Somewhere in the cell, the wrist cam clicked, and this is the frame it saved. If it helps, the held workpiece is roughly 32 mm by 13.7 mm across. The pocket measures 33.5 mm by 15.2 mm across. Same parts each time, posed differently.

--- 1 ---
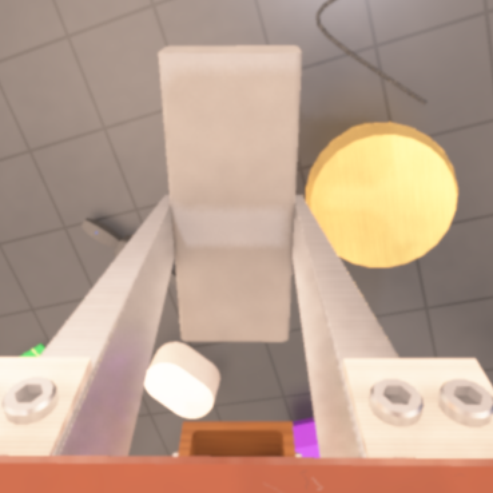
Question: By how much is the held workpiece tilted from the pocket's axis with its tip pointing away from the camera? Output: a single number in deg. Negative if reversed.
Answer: 0.0

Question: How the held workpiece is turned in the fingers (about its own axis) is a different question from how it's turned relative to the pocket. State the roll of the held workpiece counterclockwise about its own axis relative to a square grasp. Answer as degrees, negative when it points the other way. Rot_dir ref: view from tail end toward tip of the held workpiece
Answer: 0.0

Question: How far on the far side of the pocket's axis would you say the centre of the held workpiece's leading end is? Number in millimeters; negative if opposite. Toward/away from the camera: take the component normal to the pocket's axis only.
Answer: 0
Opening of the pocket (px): (237, 447)

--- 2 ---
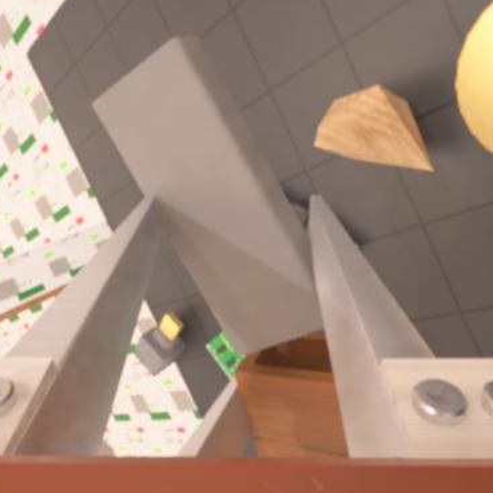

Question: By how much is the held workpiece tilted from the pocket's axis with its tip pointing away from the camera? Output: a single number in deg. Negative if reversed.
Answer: -10.7

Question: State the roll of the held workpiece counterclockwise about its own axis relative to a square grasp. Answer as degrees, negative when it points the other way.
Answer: -24.3

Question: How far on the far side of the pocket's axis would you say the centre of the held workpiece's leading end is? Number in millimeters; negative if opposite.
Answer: -2
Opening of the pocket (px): (312, 354)

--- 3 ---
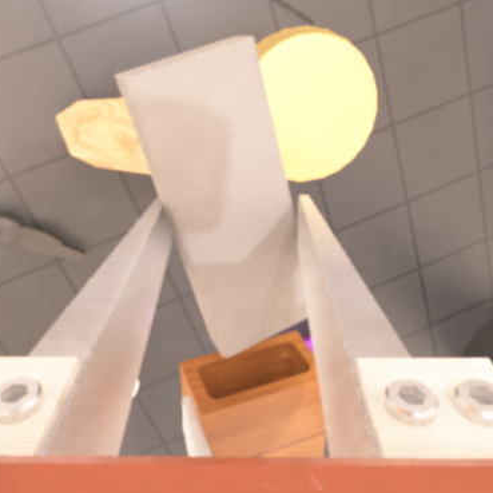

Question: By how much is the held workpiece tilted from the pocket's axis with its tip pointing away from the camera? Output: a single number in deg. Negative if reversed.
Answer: 1.0

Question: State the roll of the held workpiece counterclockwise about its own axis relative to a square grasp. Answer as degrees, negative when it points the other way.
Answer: 24.2

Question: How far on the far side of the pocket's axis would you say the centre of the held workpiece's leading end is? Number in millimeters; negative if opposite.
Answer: 5
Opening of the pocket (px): (254, 368)

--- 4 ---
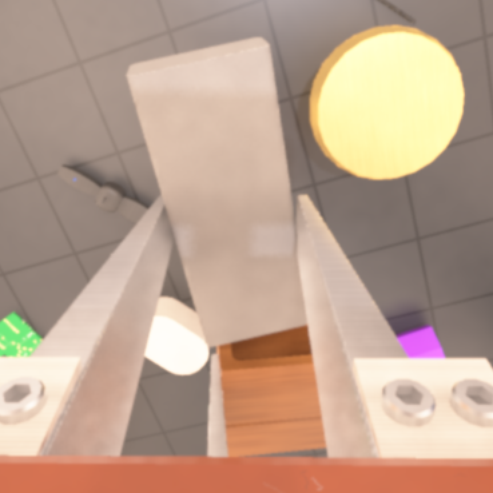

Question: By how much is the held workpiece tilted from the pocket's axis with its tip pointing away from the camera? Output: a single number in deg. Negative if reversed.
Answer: 4.4

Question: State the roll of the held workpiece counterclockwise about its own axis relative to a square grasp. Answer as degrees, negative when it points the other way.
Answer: 8.5

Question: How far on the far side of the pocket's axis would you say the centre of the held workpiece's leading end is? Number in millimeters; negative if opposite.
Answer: -7
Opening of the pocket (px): (280, 341)

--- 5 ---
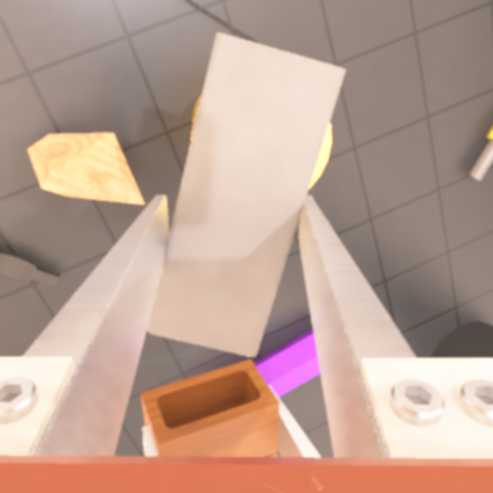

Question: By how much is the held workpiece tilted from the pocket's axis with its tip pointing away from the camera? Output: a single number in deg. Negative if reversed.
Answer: -8.5

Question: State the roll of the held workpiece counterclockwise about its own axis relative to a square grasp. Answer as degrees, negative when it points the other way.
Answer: 1.4

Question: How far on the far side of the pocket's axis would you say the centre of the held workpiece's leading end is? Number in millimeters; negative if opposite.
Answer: -7
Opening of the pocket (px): (209, 397)
